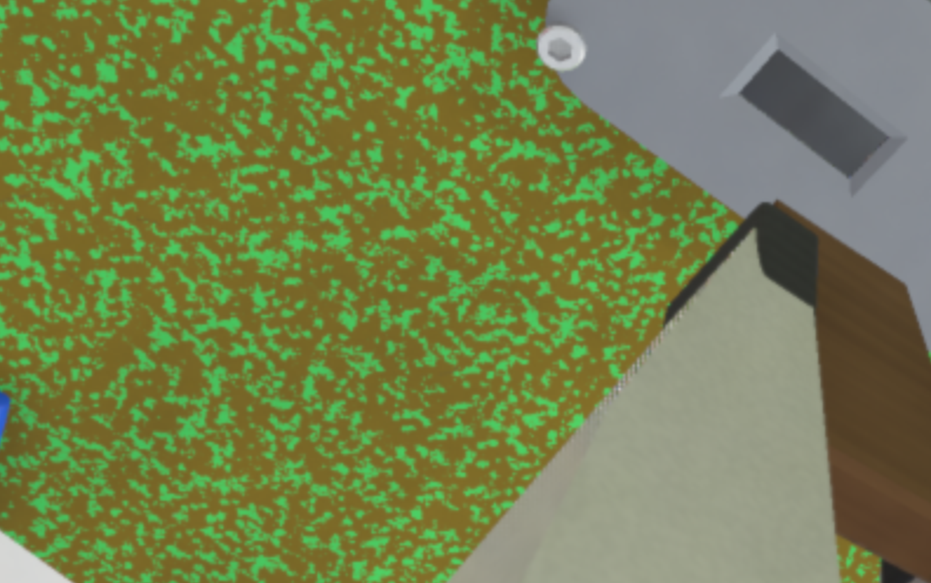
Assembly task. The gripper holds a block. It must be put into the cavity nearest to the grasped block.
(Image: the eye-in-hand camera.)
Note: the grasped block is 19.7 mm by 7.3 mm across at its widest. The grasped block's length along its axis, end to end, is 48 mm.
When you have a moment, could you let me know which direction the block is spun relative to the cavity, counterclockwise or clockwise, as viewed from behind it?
Counterclockwise

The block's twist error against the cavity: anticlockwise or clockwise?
The twist error is anticlockwise.

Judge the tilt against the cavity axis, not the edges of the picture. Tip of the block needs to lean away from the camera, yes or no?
No

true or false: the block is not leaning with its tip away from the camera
false

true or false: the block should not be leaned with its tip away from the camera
true

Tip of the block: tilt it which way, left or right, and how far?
5° to the right

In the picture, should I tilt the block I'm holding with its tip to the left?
No

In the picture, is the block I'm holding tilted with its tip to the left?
Yes
